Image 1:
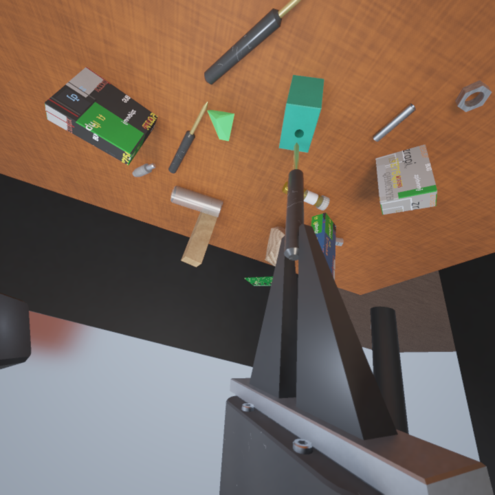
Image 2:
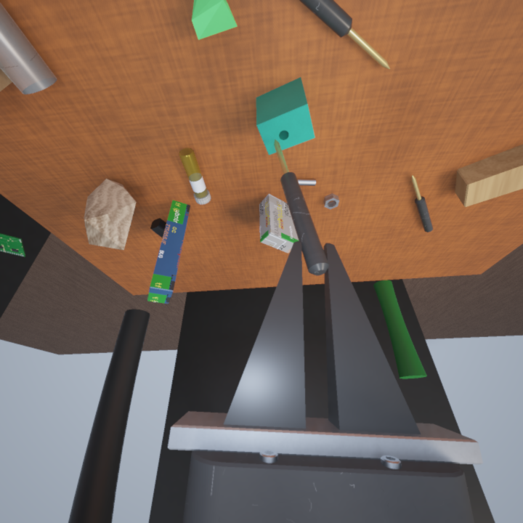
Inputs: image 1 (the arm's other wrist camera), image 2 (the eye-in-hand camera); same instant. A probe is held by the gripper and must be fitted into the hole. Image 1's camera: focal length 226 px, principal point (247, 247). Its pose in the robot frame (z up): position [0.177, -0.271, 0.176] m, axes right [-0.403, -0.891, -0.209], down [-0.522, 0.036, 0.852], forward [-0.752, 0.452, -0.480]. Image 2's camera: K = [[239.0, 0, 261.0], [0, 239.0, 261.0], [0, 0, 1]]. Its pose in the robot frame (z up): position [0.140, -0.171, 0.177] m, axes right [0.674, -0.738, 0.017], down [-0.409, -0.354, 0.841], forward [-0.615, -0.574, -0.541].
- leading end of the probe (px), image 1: (296, 142)
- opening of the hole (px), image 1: (299, 133)
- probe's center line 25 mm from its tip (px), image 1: (296, 164)
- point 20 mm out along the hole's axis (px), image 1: (295, 153)
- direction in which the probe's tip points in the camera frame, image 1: [0.14, -0.79, 0.59]
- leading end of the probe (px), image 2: (275, 139)
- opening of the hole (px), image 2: (283, 135)
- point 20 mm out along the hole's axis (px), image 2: (286, 155)
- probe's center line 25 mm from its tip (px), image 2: (283, 165)
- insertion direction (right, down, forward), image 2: [-0.02, -0.84, 0.54]
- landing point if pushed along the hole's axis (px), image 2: (275, 138)
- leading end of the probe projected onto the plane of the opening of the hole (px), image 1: (296, 141)
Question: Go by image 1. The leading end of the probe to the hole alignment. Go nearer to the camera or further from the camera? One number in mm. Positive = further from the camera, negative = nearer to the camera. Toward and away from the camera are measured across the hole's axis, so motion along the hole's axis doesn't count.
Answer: -5.6
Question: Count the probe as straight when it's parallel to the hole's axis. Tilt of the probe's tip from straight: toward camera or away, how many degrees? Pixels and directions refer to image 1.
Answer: Away, 7°
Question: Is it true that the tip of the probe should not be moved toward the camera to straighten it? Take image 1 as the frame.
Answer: No
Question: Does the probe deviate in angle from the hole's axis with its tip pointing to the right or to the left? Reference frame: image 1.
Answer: left
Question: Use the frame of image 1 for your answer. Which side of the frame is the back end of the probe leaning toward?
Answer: Right
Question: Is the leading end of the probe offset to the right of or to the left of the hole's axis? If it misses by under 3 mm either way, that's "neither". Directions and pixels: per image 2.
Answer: left
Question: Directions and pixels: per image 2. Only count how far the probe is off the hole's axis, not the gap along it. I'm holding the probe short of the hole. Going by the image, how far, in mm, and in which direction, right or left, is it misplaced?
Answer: 5.5 mm, left
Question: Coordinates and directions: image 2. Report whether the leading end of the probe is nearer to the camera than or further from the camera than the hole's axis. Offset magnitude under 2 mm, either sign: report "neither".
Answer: neither
